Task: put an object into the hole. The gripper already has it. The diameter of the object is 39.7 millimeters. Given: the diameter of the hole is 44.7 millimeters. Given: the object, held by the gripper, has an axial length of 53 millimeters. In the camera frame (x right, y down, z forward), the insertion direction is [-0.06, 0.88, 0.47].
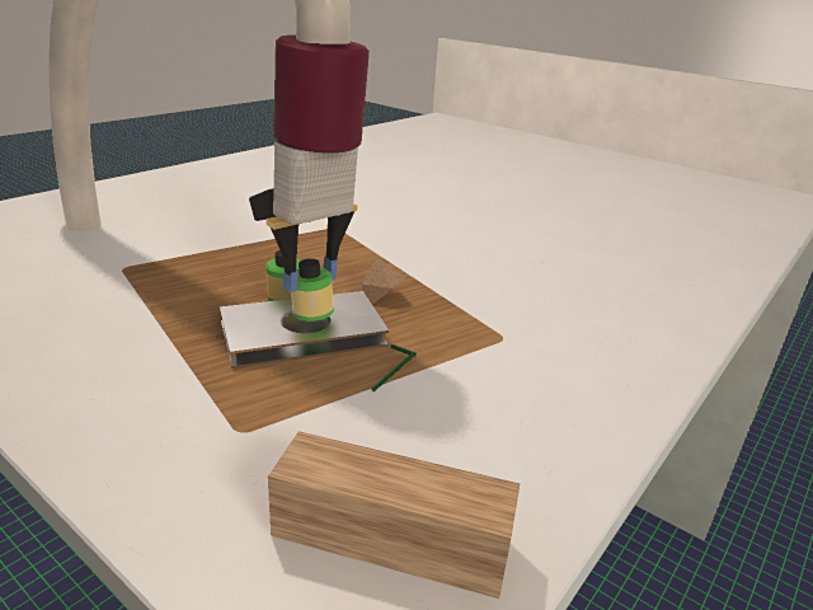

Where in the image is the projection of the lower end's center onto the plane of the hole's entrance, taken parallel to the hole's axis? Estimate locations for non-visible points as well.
(313, 317)
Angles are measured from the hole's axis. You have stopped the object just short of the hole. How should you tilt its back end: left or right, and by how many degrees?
Right, 4°
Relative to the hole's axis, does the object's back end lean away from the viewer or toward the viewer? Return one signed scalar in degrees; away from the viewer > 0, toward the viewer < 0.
1
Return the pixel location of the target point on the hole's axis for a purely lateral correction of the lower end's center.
(305, 315)
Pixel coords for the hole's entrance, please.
(305, 320)
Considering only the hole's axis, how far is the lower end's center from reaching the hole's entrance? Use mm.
5.3 mm
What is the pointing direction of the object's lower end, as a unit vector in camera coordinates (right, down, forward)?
[0.02, 0.89, 0.46]
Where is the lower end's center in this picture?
(313, 312)
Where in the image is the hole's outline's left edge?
(282, 320)
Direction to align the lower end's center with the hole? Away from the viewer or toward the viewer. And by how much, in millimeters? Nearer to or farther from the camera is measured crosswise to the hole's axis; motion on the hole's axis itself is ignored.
Hard to tell from this view: somewhere between 14.0 mm toward and 3.0 mm toward. I'd look again from closer, or from another side.
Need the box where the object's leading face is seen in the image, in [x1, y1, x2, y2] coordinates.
[295, 304, 331, 321]
